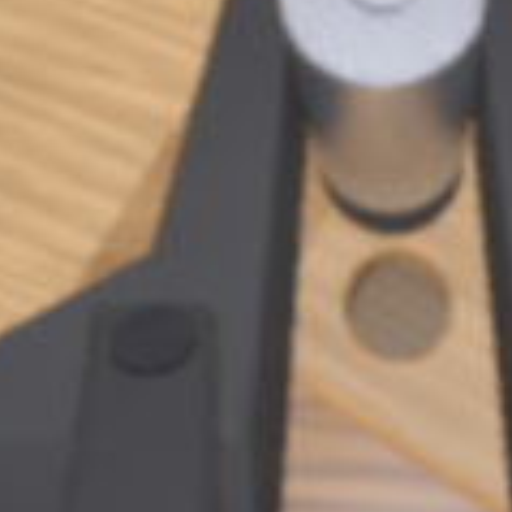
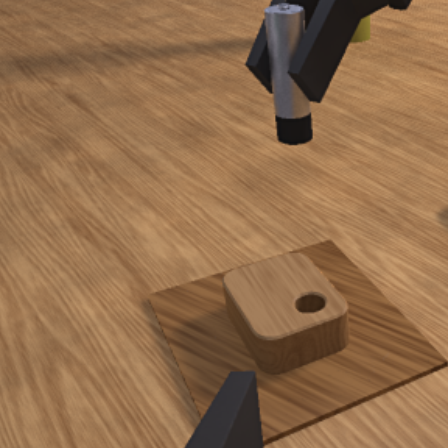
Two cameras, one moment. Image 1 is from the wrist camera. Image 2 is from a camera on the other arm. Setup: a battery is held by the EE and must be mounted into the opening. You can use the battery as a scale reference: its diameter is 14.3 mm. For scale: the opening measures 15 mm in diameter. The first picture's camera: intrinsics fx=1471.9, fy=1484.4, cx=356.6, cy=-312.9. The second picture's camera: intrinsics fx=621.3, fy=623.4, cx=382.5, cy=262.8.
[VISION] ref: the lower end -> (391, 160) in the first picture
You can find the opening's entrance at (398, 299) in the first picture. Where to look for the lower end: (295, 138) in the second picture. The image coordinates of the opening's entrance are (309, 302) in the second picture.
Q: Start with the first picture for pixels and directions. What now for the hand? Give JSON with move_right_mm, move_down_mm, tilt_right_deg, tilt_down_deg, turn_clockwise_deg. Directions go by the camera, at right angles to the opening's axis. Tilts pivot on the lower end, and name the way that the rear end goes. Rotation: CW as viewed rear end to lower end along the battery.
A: {"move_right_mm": 0.0, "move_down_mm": 0.0, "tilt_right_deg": 0, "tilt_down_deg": 0, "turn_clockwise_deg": 0}
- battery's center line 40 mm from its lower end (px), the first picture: (384, 29)
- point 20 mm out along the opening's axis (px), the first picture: (397, 275)
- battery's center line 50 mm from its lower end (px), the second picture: (283, 8)
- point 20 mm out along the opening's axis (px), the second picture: (306, 267)
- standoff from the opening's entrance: 84 mm
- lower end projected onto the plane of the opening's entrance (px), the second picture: (309, 302)
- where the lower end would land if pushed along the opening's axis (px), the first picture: (398, 299)
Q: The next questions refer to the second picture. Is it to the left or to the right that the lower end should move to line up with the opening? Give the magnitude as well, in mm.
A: 0 mm
